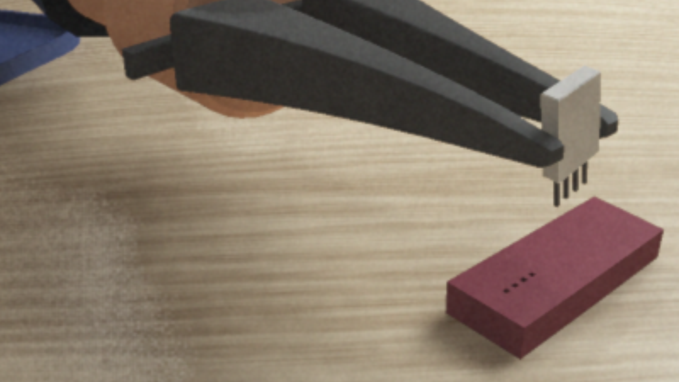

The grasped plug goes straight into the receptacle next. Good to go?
Not yet. Tilt the grasped plug's top 6 deg to the right and 10 deg away from the viewer, pivoting on its tip. Shift the grasped plug 9.7 mm to the left and 6.6 mm away from the viewer. Then push it straight in.
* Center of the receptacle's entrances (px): [519, 282]
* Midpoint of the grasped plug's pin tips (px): [570, 194]
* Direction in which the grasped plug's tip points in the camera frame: [0.07, 0.69, 0.72]
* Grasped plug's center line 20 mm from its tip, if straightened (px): [581, 114]
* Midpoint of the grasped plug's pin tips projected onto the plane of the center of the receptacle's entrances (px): [554, 302]
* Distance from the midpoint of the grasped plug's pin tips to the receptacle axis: 11.7 mm
